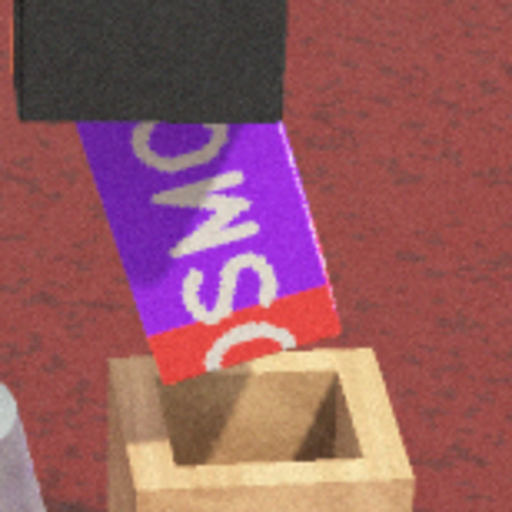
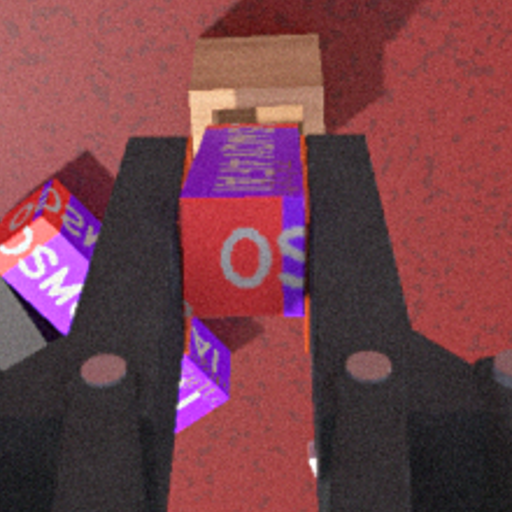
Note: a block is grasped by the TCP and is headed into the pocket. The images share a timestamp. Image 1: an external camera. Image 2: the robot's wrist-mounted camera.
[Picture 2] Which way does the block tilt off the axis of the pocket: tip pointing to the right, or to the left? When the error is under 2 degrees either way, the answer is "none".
none

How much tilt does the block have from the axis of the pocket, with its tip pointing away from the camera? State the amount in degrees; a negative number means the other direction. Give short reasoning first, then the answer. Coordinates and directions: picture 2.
Tip at (253, 167)
50 mm back along its center line: (244, 244)
If it were straight, that would be at (248, 345)
The difference has a component of 91.8 px nearer to the camera
At about 6.31 px/mm, that's 91.8 / 6.31 = 14.5 mm
Its back end leans asin(14.5 / 50) = 17° that way, so its tip points further from the camera
Answer: 17

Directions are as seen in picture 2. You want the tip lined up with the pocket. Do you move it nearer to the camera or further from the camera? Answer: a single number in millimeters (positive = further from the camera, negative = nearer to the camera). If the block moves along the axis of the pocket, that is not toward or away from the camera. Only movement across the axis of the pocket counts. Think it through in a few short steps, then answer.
Picture 2: tip at (253, 167), pocket at (259, 147)
Picture 1: tip at (244, 318), pocket at (257, 417)
Let g be the gap along the axis, d the offset away from picture 2's camera, and s the offset to the right in picture 2
s ≈ -1.0 mm
In picture 2 it looks 3.4 mm out along the axis: 0.46 g + 0.89 d = 3.4
In picture 1 it looks 8.3 mm out along the axis: 0.88 g + 0.03 d + 0.48 s = 8.3
Solving: g = 10.0 mm, d = -1.4 mm
Answer: 1.4
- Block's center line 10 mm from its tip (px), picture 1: (212, 216)
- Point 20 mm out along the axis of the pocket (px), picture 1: (262, 206)
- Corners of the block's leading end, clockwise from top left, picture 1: (150, 301), (322, 251), (342, 335), (164, 387)
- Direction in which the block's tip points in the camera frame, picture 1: [0.22, 0.80, 0.56]
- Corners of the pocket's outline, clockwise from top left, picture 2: (211, 109), (302, 105), (305, 185), (217, 188)
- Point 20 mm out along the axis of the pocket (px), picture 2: (258, 204)
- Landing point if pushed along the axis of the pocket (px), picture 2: (253, 141)
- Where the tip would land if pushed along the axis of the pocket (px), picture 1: (242, 422)

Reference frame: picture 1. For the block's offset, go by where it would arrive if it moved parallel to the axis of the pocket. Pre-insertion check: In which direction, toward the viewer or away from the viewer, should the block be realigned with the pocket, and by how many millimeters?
Away from the viewer, 1.1 mm

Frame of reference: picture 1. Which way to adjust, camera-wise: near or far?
Far.
